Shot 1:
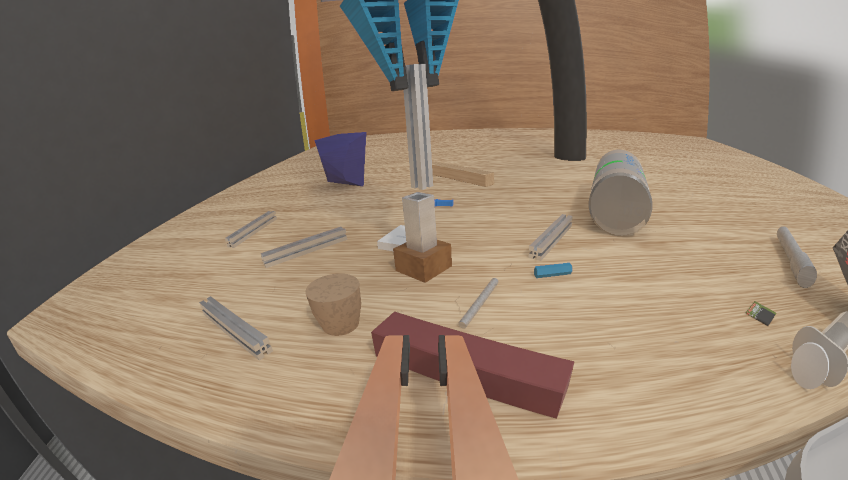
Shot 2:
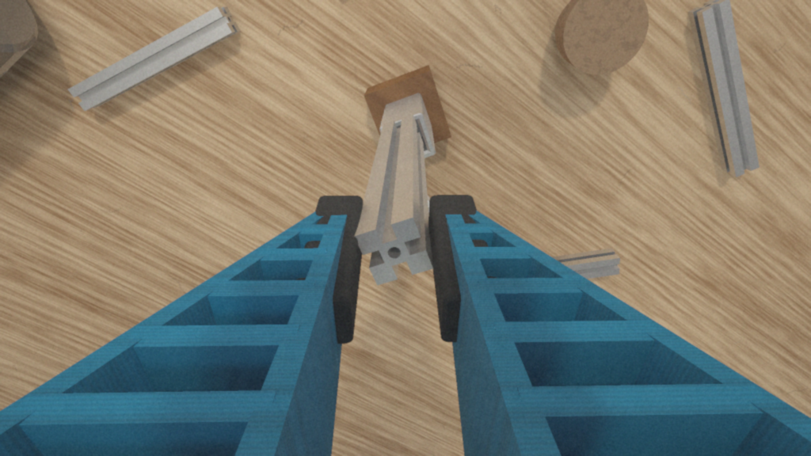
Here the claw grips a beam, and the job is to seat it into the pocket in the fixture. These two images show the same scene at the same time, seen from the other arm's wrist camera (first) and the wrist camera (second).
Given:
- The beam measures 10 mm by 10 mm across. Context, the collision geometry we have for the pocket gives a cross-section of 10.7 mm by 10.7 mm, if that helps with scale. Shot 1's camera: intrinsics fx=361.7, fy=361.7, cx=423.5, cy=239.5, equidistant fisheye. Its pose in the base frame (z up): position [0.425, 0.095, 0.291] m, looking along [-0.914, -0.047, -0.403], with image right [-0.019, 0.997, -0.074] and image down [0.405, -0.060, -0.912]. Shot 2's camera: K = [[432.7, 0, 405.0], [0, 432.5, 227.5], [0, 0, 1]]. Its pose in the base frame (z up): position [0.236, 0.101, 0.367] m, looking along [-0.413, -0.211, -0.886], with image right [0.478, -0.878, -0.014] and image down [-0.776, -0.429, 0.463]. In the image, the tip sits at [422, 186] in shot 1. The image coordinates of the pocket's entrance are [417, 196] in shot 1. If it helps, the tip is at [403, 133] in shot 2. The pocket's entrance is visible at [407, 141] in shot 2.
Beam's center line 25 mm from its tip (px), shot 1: [419, 148]
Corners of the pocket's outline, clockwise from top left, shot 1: [406, 197], [417, 192], [429, 195], [418, 199]
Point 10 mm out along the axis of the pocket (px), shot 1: [416, 181]
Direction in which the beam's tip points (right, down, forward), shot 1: [0.07, 0.91, 0.42]
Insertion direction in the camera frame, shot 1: [0.07, 0.91, 0.40]
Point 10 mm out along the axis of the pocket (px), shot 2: [407, 150]
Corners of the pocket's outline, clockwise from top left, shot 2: [387, 132], [417, 121], [427, 150], [398, 160]
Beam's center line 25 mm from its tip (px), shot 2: [401, 157]
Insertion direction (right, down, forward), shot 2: [0.01, -0.46, 0.89]
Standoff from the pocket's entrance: 7 mm
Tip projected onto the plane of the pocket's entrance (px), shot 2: [403, 128]
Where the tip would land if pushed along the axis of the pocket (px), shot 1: [423, 197]
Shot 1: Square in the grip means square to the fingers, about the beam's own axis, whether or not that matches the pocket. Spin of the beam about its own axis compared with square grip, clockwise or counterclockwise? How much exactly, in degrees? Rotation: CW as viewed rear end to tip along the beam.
20° counterclockwise
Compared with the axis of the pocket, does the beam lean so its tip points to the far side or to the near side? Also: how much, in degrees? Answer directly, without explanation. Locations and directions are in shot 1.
1° to the far side
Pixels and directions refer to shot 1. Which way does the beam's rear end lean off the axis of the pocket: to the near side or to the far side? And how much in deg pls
1° to the near side
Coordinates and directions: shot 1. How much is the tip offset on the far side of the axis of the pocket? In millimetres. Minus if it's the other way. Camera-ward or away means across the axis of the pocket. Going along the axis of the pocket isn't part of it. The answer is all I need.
-4
